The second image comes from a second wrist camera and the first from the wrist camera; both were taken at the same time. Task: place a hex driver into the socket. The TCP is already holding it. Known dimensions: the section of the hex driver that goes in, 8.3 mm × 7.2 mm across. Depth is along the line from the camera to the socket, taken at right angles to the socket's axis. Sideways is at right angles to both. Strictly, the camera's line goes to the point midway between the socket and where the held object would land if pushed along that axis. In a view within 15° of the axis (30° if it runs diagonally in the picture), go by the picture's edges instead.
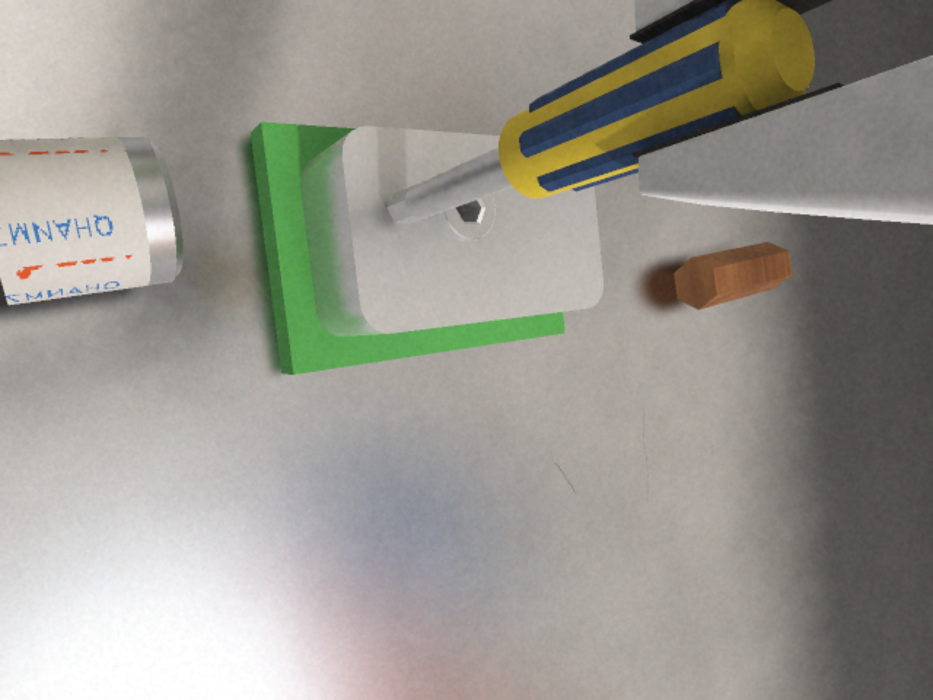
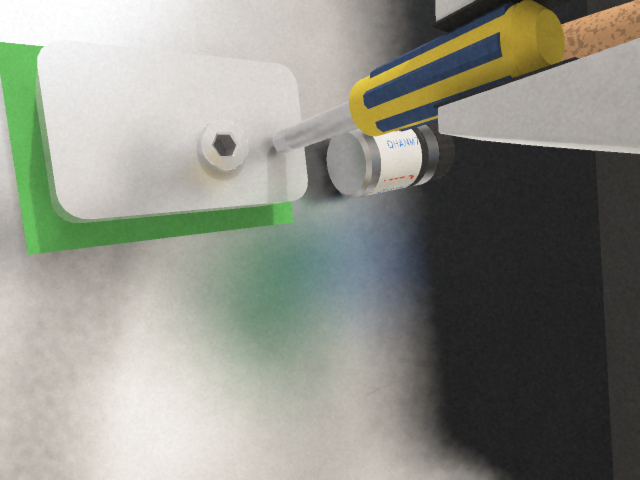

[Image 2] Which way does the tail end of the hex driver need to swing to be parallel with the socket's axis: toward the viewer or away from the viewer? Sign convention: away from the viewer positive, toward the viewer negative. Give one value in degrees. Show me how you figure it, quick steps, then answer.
If it were straight, the hex driver would be seen about 31° from end-on
It's seen about 31° from end-on
Its tail end leans 31 - 31 = 0°
Final answer: 0

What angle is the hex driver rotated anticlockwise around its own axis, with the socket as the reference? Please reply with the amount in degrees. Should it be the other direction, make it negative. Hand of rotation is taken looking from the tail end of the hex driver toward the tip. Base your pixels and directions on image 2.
-6

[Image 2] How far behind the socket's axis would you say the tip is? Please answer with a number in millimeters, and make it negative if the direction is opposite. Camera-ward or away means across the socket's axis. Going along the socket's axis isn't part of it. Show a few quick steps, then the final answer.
Image 2: tip at [281, 143], socket at [225, 144]
Image 1: tip at [400, 209], socket at [470, 207]
Let g be the gap along the axis, d the offset away from image 2's camera, and s the offset downward in image 2
s ≈ 7.2 mm
In image 2 it looks 18.7 mm out along the axis: 0.42 g + 0.91 d - 0.05 s = 18.7
In image 1 it looks -17.2 mm out along the axis: 0.6 g - 0.8 d - 0.07 s = -17.2
Solving: g = 0.1 mm, d = 20.9 mm
Final answer: 20.9

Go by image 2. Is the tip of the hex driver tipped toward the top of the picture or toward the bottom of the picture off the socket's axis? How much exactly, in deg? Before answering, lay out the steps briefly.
Tip at [281, 143]
50 mm back along its center line: [366, 109]
If it were straight, that would be at [366, 109]
The difference has a component of 0.2 px toward the bottom of the picture
At about 3.63 px/mm, that's 0.2 / 3.63 = 0.1 mm
Its tail end leans asin(0.1 / 50) = 0° that way
Final answer: 0°

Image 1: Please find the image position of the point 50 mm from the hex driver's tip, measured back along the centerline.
[524, 159]

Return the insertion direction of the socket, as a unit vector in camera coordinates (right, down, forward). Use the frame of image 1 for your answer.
[-0.56, 0.01, 0.83]

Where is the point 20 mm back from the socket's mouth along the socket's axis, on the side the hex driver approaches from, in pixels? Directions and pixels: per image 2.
[250, 132]

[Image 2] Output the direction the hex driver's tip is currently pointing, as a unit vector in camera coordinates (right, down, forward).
[-0.56, 0.01, 0.83]

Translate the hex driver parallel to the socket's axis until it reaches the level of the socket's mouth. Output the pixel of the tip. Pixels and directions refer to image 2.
[280, 143]

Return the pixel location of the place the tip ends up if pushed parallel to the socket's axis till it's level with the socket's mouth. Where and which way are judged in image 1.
[400, 209]

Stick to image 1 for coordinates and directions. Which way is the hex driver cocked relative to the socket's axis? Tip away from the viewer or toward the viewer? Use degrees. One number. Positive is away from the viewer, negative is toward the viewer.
0
